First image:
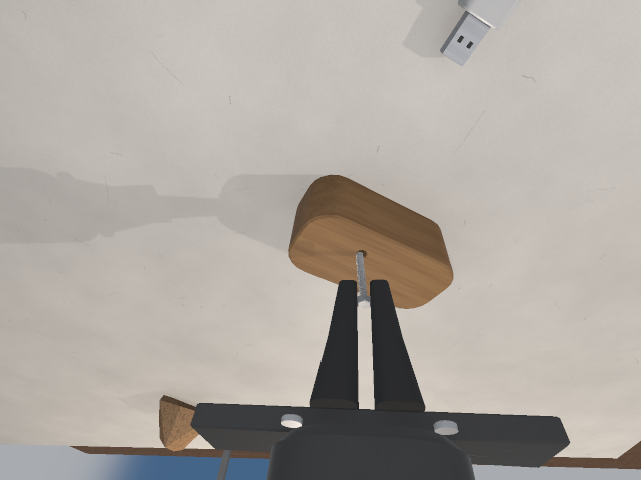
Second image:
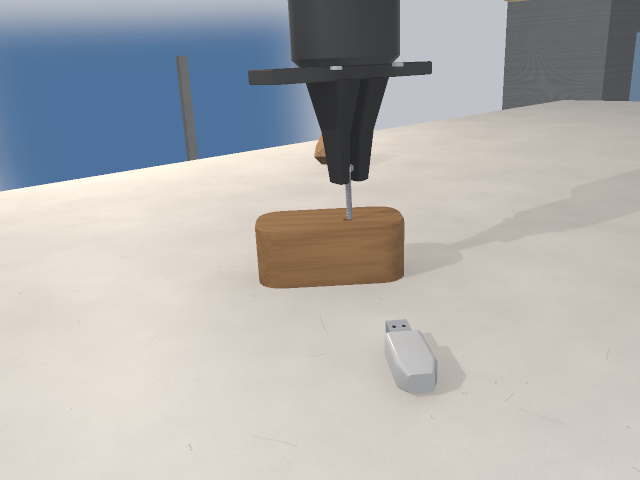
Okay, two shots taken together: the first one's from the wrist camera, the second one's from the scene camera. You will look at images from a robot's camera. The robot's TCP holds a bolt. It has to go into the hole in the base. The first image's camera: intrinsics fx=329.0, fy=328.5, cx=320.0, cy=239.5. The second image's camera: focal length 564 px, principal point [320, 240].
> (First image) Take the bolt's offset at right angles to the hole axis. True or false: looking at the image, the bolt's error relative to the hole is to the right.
False

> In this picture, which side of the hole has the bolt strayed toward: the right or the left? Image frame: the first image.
It has strayed toward the left.

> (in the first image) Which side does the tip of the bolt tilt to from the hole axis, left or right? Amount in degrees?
Left, 3.1°

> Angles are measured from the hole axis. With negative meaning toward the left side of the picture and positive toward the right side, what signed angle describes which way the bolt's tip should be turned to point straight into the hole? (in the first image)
+3.1°

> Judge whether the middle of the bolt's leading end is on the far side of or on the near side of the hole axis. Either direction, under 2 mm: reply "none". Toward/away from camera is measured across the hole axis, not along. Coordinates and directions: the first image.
none

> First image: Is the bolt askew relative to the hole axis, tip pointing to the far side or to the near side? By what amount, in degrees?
Far side, 3.2°

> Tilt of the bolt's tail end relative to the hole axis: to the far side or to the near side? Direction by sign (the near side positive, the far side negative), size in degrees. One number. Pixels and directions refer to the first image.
+3.2

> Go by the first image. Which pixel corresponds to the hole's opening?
[361, 254]

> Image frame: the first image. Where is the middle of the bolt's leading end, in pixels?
[358, 254]

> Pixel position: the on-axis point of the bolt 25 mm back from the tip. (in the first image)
[363, 301]

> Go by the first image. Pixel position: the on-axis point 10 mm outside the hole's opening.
[361, 272]

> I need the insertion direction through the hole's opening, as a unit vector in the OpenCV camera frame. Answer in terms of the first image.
[0.07, -0.68, 0.73]

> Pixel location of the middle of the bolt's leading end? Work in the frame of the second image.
[349, 218]

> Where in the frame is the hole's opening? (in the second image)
[347, 219]

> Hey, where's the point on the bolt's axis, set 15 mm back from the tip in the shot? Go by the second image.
[348, 188]

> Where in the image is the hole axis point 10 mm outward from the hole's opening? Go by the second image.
[347, 199]

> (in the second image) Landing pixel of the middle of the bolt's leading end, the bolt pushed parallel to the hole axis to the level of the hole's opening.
[349, 219]

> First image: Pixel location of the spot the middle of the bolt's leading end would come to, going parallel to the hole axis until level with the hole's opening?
[358, 253]
